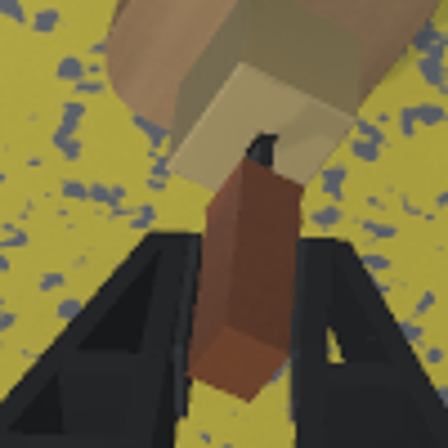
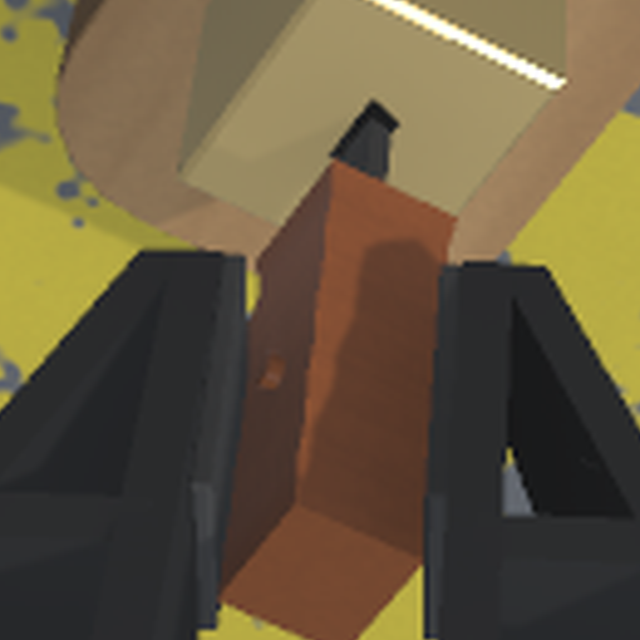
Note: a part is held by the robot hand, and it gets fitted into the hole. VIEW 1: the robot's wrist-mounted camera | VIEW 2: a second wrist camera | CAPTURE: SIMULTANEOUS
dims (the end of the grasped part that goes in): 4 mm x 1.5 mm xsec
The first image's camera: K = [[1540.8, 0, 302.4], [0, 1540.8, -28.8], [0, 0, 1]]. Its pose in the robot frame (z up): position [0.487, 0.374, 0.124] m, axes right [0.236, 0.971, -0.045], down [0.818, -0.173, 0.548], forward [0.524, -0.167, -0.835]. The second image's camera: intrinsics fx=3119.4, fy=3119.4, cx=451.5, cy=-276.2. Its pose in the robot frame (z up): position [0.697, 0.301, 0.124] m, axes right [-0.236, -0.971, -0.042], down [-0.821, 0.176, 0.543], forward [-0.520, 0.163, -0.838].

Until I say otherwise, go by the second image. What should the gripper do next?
It's lined up and straight, so guide it straight in.
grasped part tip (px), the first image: [259, 150]
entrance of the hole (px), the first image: [259, 147]
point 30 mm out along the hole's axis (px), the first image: [237, 353]
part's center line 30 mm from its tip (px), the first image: [238, 358]
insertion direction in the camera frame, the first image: [0.05, -0.55, 0.83]
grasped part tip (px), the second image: [366, 142]
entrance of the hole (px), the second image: [367, 135]
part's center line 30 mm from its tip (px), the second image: [321, 566]
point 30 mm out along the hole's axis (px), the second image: [325, 555]
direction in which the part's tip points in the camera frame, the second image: [0.05, -0.55, 0.84]
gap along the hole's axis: 0.6 mm
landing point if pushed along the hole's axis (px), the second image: [367, 135]
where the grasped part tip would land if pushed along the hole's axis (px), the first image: [259, 147]

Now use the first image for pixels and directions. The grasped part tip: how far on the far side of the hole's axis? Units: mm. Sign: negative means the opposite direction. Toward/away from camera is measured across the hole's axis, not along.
0.0
